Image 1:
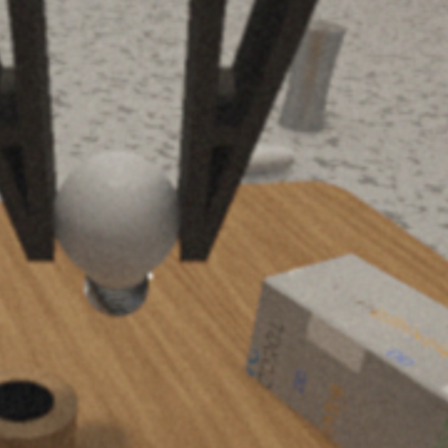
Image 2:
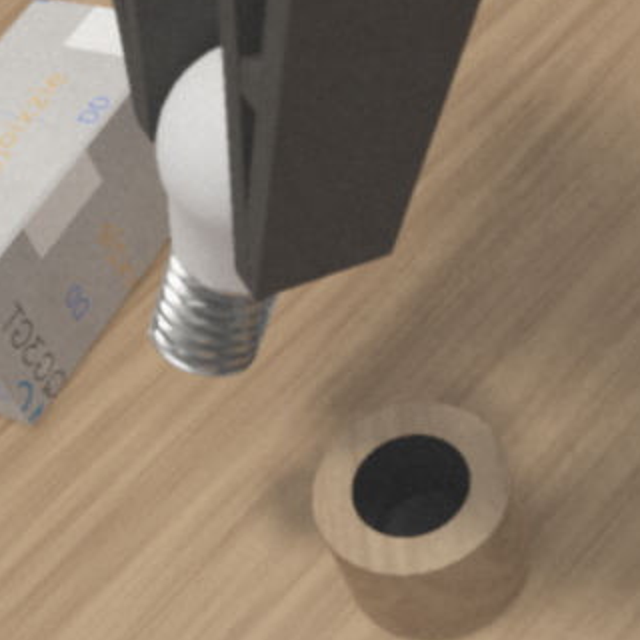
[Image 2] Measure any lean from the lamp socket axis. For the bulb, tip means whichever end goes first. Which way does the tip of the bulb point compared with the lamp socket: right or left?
Left

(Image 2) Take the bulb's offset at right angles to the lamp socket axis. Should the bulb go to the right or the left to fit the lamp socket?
It should go to the right.

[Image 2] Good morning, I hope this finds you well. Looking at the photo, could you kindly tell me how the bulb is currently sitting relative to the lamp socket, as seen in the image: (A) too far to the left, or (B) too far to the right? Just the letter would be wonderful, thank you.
A

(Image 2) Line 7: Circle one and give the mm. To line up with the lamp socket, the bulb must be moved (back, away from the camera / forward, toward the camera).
Forward, toward the camera, 15 mm

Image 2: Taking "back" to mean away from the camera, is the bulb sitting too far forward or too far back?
too far back
